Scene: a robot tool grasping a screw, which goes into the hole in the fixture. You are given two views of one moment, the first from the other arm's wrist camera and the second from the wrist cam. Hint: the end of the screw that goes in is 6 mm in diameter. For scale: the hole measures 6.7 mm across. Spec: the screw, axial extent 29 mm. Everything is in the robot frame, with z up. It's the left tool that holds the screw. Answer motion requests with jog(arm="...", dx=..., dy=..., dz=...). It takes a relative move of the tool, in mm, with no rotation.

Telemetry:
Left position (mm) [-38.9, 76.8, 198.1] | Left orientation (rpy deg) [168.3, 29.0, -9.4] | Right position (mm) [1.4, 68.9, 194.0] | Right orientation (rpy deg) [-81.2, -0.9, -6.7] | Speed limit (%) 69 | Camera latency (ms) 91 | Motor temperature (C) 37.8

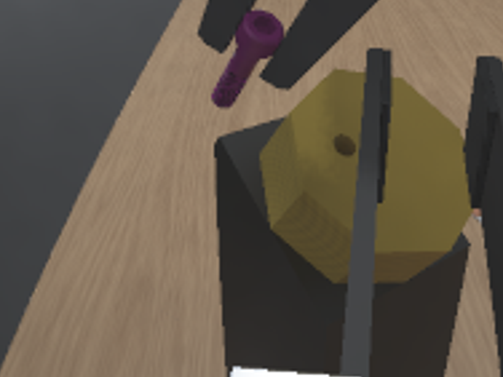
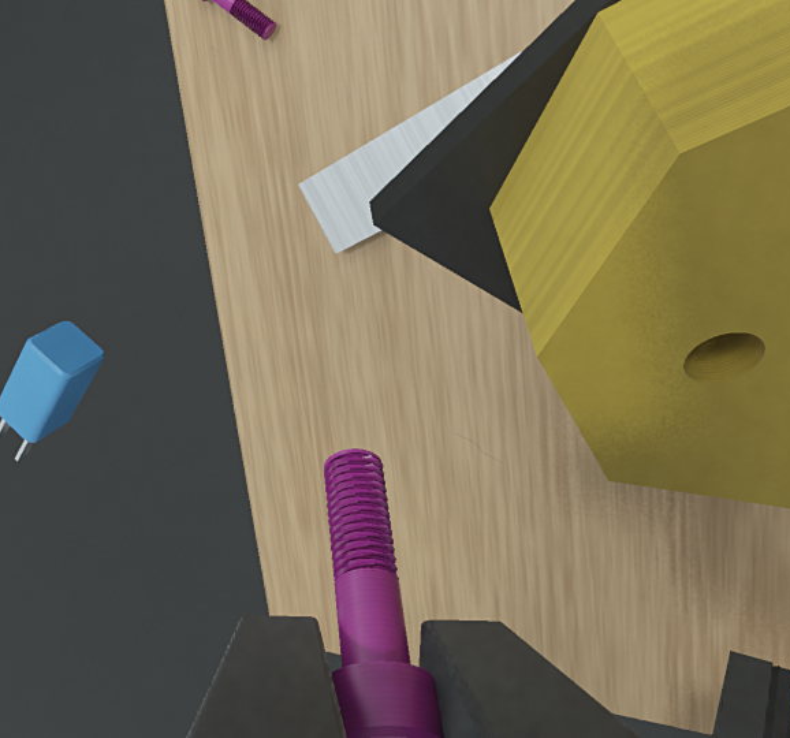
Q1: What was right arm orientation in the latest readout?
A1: [-81.2, -0.9, -6.7]

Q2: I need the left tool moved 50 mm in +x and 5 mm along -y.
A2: jog(arm="left", dx=50.0, dy=-5.0, dz=0.0)
